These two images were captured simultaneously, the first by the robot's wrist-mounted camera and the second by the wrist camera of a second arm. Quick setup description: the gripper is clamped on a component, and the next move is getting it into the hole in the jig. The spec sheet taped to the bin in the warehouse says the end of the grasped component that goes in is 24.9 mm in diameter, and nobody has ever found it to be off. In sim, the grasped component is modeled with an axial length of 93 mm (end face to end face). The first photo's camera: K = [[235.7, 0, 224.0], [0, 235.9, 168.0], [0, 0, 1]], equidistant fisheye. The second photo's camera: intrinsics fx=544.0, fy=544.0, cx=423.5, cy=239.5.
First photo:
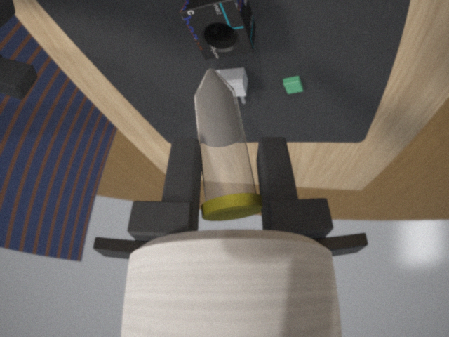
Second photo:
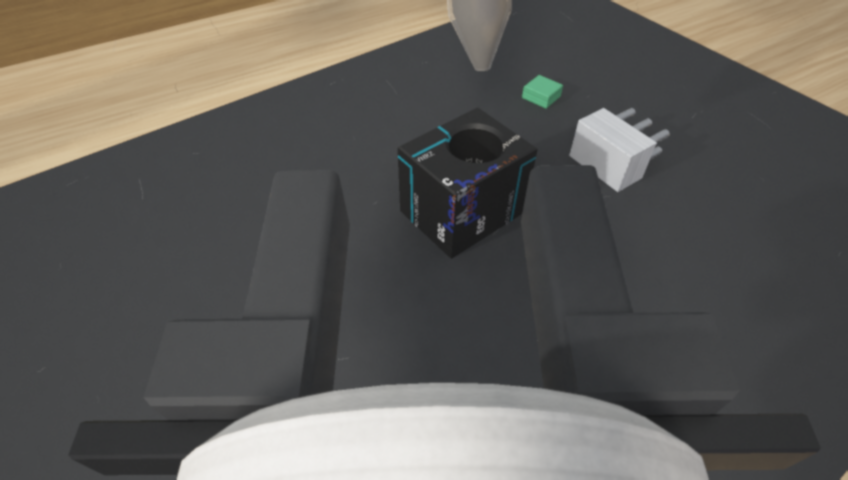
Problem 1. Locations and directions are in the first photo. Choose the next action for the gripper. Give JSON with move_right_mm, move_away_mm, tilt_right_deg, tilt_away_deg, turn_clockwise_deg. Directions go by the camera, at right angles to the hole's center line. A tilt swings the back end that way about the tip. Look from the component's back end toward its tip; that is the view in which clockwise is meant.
{"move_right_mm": 0.1, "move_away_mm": 0.3, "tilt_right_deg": -15, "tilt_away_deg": 5, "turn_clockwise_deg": 0}

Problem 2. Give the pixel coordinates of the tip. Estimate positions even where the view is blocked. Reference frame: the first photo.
[211, 71]

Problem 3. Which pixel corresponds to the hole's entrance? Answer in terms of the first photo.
[220, 37]

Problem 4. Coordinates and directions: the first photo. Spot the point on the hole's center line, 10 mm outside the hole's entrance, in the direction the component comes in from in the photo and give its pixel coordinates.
[218, 45]

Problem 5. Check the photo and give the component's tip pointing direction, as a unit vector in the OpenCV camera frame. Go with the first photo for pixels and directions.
[-0.14, -0.91, 0.39]

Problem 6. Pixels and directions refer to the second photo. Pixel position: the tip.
[482, 68]

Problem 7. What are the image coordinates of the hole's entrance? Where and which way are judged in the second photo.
[476, 142]

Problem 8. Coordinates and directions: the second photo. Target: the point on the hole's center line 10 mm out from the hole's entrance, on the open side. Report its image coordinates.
[477, 125]

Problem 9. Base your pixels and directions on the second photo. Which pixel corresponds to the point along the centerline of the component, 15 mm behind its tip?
[480, 31]

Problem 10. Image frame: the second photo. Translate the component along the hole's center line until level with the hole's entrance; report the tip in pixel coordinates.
[475, 142]

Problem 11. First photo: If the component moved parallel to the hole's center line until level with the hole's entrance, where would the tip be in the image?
[219, 37]
